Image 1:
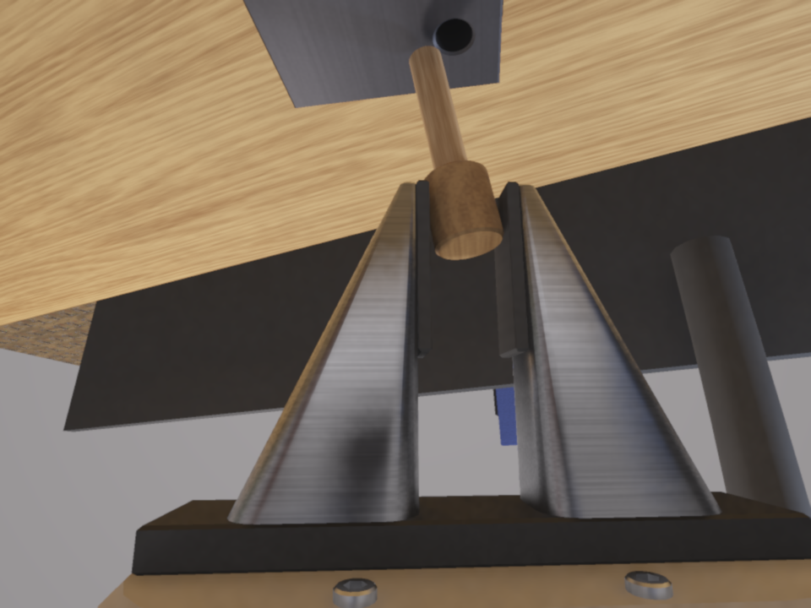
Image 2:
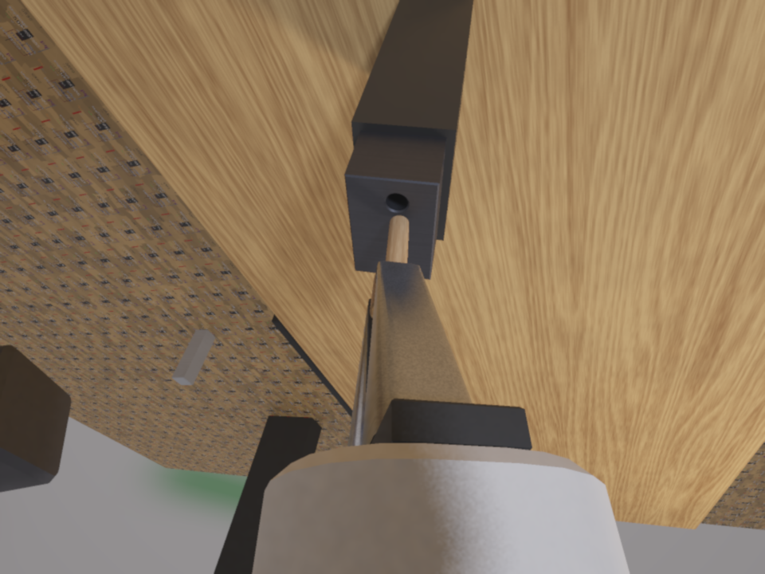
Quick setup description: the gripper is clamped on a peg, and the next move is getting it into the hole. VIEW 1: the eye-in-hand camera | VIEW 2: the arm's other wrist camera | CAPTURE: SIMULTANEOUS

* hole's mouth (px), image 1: [454, 37]
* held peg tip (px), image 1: [424, 55]
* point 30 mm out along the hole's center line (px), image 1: [463, 160]
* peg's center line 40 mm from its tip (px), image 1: [467, 235]
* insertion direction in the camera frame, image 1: [-0.02, -0.92, 0.39]
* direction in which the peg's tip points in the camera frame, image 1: [-0.18, -0.94, 0.30]
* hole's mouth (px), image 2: [396, 203]
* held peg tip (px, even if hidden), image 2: [399, 222]
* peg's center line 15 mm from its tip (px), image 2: [397, 250]
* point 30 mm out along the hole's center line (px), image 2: [380, 272]
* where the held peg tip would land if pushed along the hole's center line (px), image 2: [400, 217]
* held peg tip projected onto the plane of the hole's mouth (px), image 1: [423, 47]

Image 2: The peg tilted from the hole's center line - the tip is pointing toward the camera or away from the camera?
away

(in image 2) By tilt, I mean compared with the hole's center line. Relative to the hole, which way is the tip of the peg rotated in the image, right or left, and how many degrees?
Left, 5 degrees

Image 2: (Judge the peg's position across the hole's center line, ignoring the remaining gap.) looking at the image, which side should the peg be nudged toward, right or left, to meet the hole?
left

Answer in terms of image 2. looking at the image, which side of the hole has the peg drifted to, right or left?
right

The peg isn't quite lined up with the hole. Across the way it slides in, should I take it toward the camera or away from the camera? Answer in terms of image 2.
toward

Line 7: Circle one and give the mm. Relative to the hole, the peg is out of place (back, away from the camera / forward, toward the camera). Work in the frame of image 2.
Back, away from the camera, 5.9 mm

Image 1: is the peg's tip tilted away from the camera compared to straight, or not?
no
